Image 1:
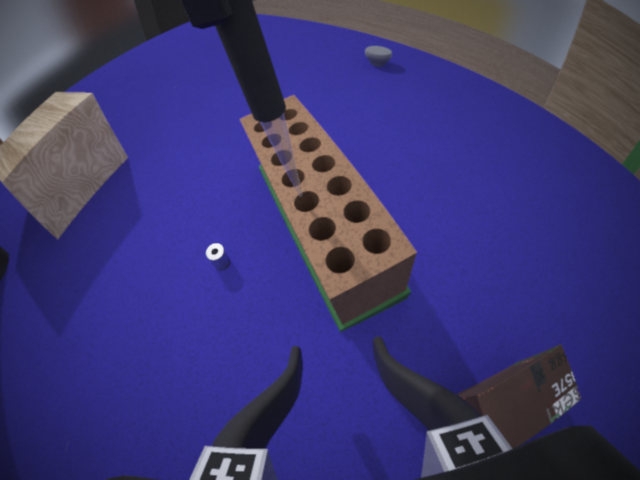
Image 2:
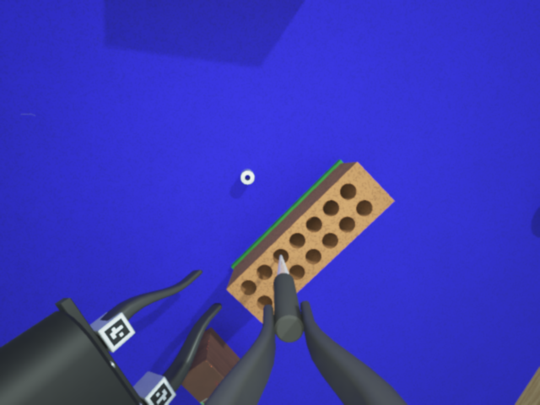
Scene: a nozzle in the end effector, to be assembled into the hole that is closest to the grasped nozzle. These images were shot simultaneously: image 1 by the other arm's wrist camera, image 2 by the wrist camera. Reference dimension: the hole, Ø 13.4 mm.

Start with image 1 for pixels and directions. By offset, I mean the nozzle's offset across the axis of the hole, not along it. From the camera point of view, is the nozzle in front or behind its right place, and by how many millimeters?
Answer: Behind, 1.1 mm
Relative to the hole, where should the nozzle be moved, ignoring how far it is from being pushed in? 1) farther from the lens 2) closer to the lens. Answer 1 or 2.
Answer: 2
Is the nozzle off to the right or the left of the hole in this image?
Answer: The left
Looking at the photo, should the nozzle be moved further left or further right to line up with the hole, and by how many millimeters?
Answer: Further right, 1.7 mm
